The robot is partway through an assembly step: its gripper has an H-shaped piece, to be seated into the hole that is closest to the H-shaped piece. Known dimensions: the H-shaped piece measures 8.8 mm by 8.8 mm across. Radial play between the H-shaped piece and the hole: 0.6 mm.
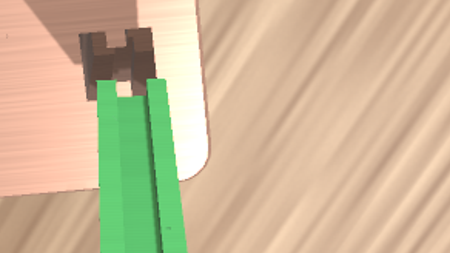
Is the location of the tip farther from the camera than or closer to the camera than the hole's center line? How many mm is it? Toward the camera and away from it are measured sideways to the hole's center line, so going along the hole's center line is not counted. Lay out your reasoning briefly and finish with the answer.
Tip at (131, 108), hole at (118, 64)
Gap along the axis ≈ 11.7 mm
Pushed straight in, it lands at (133, 76)
Its miss has a component of 10.7 px farther from the camera
Scale that way ≈ 6.82 px/mm
Offset = 10.7 / 6.82 = 1.6 mm
=> farther, 1.6 mm
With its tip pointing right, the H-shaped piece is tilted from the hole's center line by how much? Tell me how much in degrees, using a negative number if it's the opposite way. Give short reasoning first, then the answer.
Tip at (131, 108)
20 mm back along its center line: (138, 202)
If it were straight, that would be at (127, 177)
The difference has a component of 12.4 px right
At about 8.87 px/mm, that's 12.4 / 8.87 = 1.4 mm
Its back end leans asin(1.4 / 20) = 4° that way, so its tip points left
=> -4
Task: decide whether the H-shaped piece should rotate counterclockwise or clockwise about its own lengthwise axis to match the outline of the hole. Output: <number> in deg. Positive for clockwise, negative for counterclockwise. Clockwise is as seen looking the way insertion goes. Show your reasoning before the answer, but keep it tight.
Across its tip, its midline runs from (97, 109) to (165, 108)
Matched to the hole, that would run from (97, 112) to (165, 105)
So it's rolled about 6° clockwise
=> -6
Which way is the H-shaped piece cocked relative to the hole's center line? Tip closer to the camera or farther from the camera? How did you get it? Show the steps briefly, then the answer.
Tip at (131, 108)
20 mm back along its center line: (138, 202)
If it were straight, that would be at (127, 177)
The difference has a component of 25.3 px farther from the camera
At about 8.03 px/mm, that's 25.3 / 8.03 = 3.2 mm
Its back end leans asin(3.2 / 20) = 9° that way, so its tip points closer to the camera
=> closer
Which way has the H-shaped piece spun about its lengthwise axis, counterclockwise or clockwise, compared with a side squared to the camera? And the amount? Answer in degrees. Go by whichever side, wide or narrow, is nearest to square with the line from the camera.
clockwise, 3°
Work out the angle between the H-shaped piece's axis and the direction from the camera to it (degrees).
32°
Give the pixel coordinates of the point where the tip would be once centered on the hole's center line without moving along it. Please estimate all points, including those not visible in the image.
(116, 96)
